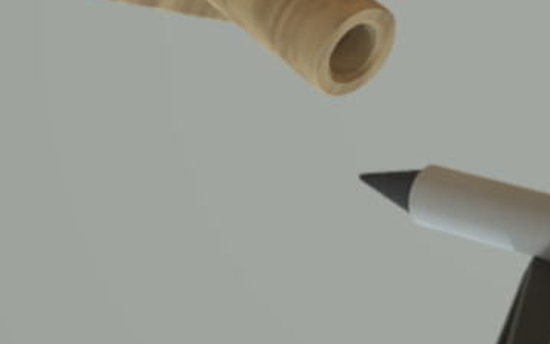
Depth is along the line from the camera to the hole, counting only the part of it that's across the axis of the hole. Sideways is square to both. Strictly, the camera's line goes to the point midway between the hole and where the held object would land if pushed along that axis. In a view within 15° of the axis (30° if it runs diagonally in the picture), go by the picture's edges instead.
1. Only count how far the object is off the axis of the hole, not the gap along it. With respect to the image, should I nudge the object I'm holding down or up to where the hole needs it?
up
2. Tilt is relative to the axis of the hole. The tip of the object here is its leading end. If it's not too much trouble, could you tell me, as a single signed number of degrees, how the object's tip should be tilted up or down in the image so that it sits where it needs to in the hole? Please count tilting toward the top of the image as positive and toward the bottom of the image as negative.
+20°
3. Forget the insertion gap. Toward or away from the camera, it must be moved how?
Away from the camera
